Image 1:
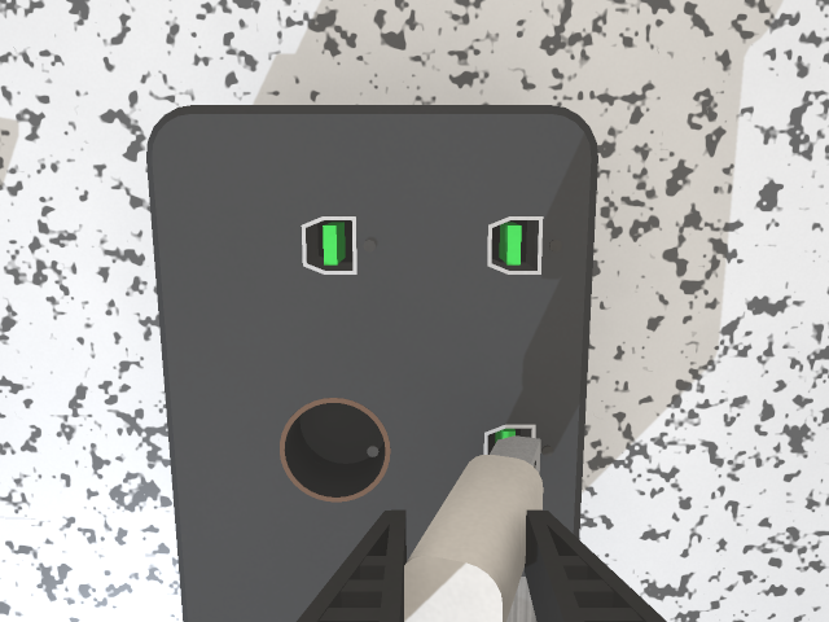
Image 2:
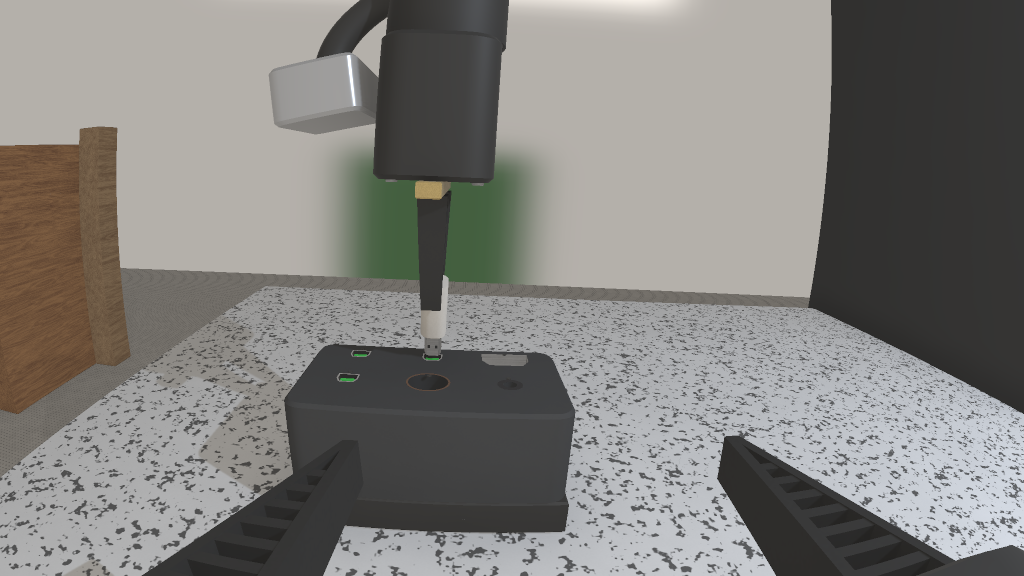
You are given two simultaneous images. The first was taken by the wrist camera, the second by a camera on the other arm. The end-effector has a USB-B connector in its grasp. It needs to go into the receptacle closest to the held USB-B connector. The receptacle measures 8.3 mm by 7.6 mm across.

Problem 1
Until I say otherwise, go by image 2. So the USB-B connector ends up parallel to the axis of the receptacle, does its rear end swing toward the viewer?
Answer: no
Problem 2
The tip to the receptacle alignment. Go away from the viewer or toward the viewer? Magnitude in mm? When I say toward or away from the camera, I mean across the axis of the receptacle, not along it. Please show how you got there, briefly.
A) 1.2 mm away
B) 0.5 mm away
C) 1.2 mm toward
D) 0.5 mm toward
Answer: Image 2: tip at (432, 351), receptacle at (432, 357)
Image 1: tip at (518, 457), receptacle at (509, 450)
Let g be the gap along the axis, d the offset away from image 2's camera, and s the offset to the right in image 2
s ≈ 0.1 mm
In image 2 it looks 3.0 mm out along the axis: 0.93 g + 0.36 d = 3.0
In image 1 it looks 1.1 mm across the axis (right is positive): 0.97 d - 0.26 s = 1.1
Solving: g = 2.8 mm, d = 1.2 mm
So: C
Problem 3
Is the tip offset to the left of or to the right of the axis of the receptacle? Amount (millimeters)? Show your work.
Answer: Tip at (432, 351), receptacle at (432, 357)
Gap along the axis ≈ 2.8 mm
Pushed straight in, it lands at (432, 356)
Its miss has a component of 0.3 px to the right
Scale that way ≈ 2.05 px/mm
Offset = 0.3 / 2.05 = 0.1 mm
So: right, 0.1 mm
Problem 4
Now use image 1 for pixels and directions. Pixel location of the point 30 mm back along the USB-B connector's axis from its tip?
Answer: (472, 556)
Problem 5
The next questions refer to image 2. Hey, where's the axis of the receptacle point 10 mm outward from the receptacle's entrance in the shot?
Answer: (432, 337)
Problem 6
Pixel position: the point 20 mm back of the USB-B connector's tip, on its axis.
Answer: (433, 317)
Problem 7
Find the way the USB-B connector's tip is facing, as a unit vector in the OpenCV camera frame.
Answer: [-0.11, 0.84, 0.53]
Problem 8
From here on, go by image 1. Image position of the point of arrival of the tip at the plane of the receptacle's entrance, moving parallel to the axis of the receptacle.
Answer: (516, 451)
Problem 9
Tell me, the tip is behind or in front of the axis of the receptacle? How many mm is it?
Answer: behind, 0.5 mm
